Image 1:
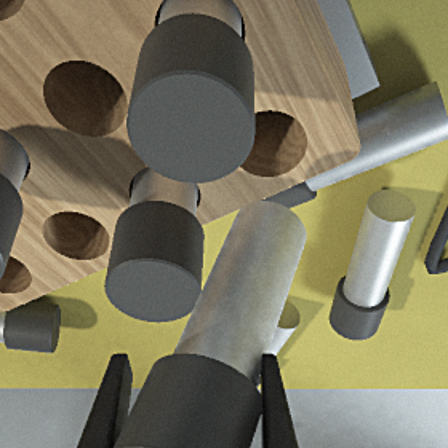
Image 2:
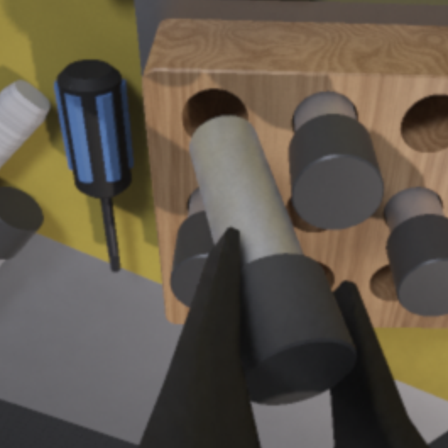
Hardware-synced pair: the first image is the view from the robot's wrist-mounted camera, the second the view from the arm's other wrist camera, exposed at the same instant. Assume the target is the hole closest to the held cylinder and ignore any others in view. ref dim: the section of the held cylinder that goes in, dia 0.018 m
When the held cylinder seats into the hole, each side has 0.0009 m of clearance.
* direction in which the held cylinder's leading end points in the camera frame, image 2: [-0.25, -0.73, 0.63]
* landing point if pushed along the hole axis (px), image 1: (267, 168)
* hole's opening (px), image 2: (215, 119)
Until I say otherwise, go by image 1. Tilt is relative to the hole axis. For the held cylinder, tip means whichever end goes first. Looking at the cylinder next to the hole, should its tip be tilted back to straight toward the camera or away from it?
Its tip should be tilted back toward the camera.
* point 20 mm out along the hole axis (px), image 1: (270, 196)
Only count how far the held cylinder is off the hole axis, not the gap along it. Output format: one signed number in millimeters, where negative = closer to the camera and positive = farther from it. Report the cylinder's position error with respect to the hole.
7.1
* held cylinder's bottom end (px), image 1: (270, 231)
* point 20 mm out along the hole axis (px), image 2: (211, 156)
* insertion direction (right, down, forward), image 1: [0.00, -0.81, 0.59]
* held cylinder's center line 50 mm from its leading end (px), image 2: (274, 298)
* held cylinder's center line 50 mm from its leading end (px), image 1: (202, 399)
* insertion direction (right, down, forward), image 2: [-0.01, -0.65, 0.76]
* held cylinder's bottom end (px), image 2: (223, 144)
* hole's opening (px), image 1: (268, 145)
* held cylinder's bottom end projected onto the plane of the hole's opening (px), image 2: (227, 100)
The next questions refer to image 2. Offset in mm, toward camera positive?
6.5 mm
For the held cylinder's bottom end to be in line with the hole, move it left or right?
left
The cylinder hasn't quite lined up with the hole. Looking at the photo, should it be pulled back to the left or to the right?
It should be pulled back to the left.
